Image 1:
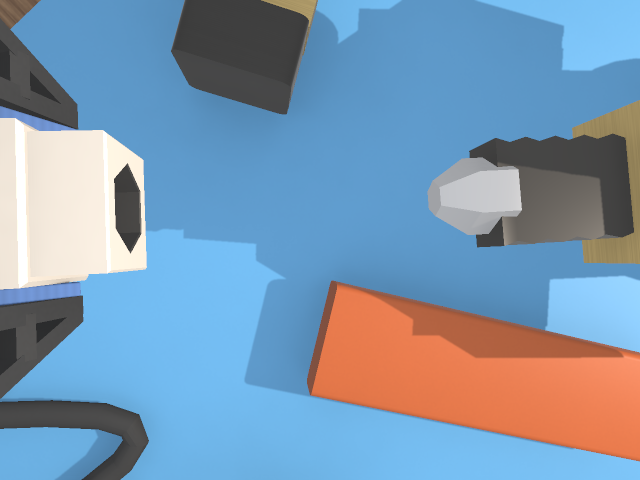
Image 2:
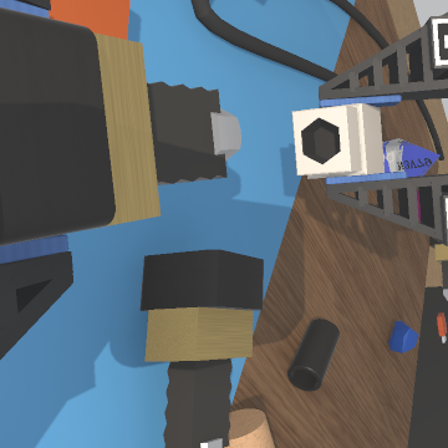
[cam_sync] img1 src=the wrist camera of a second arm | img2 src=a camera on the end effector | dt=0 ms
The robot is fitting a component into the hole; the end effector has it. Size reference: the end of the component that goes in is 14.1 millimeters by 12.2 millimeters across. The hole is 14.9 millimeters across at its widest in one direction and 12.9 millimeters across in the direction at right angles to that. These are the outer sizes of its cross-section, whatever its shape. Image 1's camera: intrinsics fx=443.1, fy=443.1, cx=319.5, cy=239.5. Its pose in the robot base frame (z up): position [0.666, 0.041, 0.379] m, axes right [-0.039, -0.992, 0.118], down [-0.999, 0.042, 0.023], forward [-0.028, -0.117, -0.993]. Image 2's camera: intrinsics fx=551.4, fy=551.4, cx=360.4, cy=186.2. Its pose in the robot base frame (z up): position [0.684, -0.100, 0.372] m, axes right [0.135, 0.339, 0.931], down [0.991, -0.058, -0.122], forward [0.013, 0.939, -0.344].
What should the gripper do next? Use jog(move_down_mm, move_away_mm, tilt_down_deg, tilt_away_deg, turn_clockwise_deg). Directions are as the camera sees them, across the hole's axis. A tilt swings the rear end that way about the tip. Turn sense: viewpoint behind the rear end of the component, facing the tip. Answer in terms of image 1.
jog(-0.1, 0.0, 1, -2, 0)
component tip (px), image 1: (434, 198)
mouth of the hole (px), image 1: (129, 208)
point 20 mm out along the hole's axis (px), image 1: (248, 204)
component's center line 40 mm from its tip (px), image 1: (630, 187)
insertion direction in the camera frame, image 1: [-0.99, 0.04, -0.10]
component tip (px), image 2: (230, 135)
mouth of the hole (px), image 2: (320, 141)
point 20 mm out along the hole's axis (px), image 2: (293, 139)
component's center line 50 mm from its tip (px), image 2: (35, 134)
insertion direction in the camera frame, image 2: [0.32, -0.06, 0.94]
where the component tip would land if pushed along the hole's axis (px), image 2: (320, 140)
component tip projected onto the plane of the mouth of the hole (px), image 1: (129, 208)
